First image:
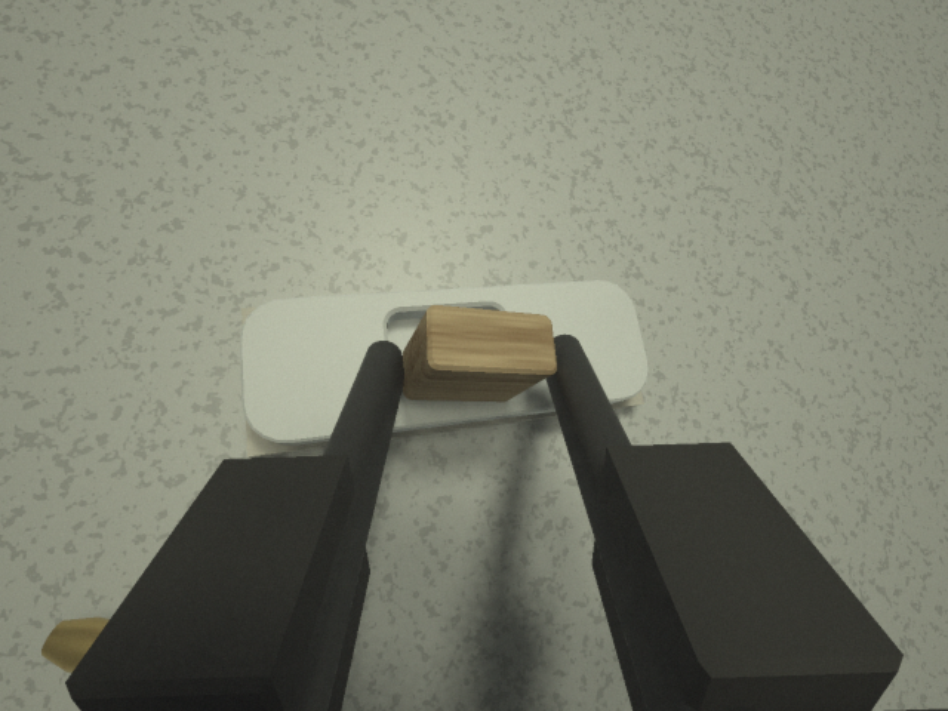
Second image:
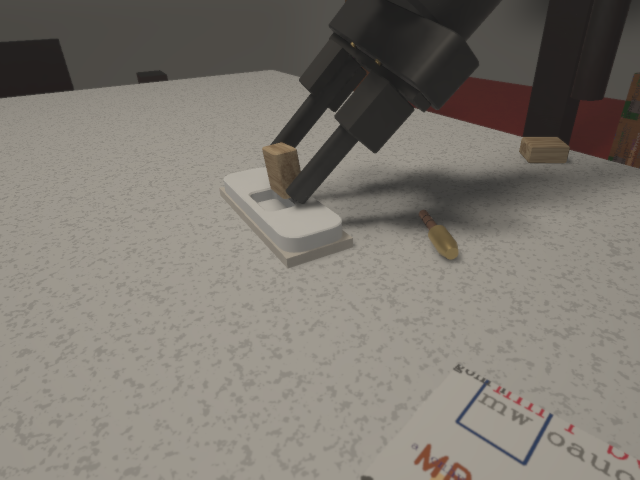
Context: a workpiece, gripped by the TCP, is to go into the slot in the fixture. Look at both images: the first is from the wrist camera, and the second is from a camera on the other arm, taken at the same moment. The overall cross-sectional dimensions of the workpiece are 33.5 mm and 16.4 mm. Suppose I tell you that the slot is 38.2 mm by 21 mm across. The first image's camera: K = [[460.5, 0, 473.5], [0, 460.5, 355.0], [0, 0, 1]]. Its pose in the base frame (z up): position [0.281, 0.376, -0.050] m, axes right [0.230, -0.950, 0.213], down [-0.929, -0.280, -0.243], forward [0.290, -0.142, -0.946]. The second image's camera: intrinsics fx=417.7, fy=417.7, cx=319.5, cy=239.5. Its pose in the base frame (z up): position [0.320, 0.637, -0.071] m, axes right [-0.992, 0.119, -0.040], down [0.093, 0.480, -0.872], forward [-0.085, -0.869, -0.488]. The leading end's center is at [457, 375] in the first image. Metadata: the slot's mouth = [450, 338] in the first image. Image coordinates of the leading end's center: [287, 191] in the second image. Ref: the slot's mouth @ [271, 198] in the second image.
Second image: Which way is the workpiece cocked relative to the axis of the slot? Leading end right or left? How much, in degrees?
6° right
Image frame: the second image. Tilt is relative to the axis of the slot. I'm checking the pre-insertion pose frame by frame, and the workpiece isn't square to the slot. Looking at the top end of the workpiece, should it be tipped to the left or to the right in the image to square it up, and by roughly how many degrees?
To the right, about 6°
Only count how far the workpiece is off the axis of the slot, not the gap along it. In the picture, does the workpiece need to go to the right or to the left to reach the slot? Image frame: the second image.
It needs to go to the left.
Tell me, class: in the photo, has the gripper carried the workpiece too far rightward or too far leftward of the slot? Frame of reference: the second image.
It has carried it too far rightward.
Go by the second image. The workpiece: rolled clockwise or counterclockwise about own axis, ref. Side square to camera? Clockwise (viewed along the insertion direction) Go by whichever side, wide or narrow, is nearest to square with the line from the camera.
Counterclockwise
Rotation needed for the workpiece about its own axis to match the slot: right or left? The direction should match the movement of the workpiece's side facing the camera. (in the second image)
Right
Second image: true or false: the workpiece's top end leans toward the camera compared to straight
false
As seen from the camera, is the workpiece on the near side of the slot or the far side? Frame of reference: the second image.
far
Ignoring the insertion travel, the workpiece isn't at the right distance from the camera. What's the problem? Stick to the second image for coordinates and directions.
It's too far from the camera.
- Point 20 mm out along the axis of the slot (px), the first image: [462, 318]
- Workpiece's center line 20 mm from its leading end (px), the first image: [479, 354]
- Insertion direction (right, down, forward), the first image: [-0.21, 0.24, 0.95]
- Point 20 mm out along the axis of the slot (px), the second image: [269, 171]
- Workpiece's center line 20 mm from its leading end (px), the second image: [281, 164]
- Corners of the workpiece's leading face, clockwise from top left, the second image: [271, 189], [290, 184], [304, 194], [284, 199]
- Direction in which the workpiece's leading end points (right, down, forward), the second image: [0.16, 0.90, 0.41]
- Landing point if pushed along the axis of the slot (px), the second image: [287, 194]
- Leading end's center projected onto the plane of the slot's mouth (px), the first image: [455, 377]
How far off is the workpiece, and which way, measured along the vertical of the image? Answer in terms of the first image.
12 mm toward the bottom
